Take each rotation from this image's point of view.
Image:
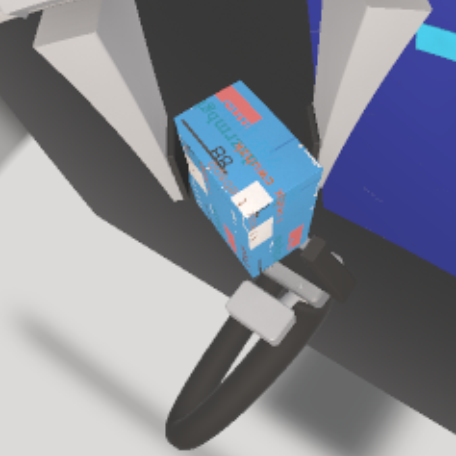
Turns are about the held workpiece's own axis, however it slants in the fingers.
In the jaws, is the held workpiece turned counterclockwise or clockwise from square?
Counterclockwise
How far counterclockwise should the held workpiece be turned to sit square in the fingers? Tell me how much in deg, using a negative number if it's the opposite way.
-31
